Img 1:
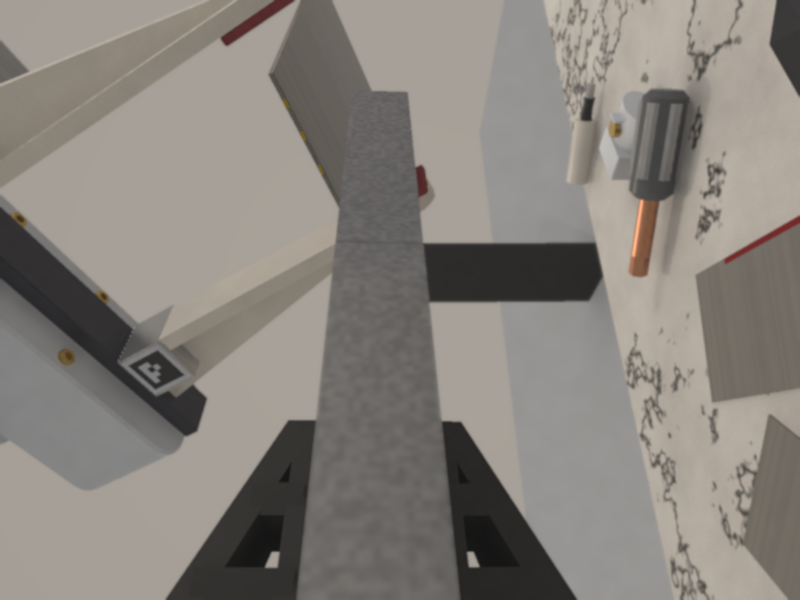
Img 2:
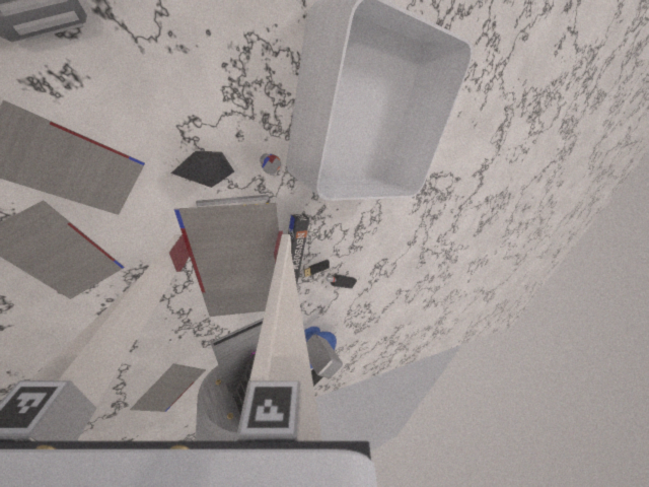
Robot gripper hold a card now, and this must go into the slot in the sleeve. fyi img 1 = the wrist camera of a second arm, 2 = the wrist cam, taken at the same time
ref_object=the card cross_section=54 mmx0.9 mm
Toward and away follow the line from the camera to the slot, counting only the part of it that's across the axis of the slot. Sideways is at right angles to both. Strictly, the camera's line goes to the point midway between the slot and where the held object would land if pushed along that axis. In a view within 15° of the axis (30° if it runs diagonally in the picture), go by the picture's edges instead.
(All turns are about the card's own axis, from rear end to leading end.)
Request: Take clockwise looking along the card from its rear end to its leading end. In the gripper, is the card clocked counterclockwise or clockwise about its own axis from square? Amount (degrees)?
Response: Counterclockwise, 8 degrees
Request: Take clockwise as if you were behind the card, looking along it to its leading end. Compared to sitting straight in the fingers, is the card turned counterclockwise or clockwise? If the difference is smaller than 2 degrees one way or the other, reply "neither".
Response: Counterclockwise
